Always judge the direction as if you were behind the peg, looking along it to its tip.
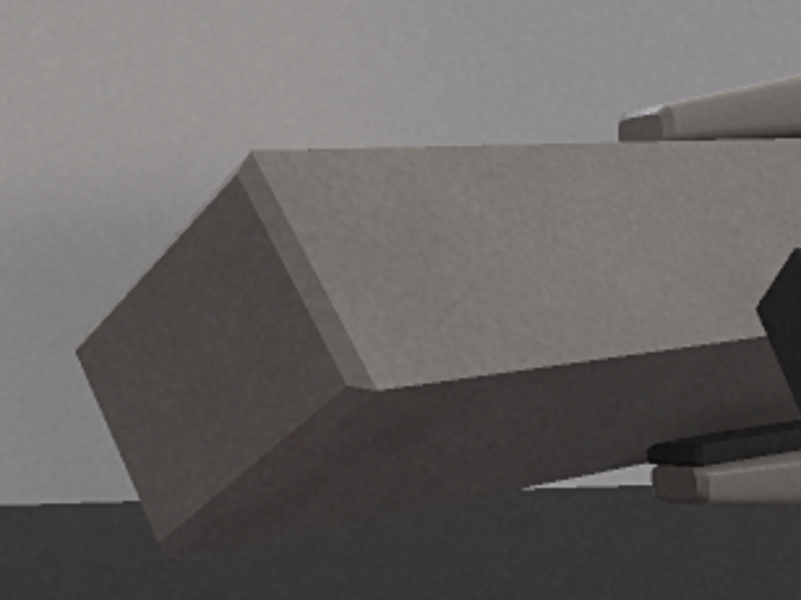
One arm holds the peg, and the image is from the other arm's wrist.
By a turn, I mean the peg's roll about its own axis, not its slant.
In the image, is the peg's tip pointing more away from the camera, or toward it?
Toward
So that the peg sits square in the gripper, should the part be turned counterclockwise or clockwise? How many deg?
Counterclockwise, 29°
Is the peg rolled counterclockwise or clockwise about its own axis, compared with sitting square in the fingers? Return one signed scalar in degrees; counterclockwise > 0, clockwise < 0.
-29
